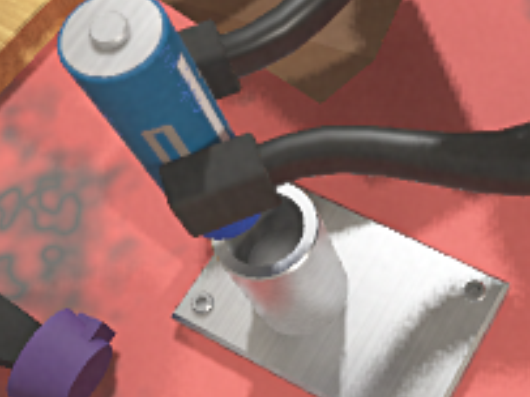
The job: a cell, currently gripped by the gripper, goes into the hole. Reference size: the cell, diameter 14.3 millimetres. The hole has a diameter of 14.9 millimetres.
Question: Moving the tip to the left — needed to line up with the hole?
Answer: no
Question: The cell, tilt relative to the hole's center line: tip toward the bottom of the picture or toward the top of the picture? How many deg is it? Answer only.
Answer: 1.2 degrees up
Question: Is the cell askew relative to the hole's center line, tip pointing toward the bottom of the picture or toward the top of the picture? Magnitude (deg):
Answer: 1.2 degrees up
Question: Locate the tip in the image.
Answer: (225, 202)
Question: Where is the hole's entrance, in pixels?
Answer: (264, 228)
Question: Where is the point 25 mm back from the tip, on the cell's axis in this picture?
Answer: (177, 131)
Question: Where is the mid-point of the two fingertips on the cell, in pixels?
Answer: (158, 142)
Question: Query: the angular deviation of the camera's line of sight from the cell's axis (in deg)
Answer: 30.5
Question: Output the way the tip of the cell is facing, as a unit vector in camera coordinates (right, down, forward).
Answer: [0.07, 0.43, 0.90]
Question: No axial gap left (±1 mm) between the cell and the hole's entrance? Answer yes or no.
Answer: no
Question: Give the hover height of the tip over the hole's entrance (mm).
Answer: 11
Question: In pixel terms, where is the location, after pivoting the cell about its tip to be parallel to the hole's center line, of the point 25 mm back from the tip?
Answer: (176, 128)
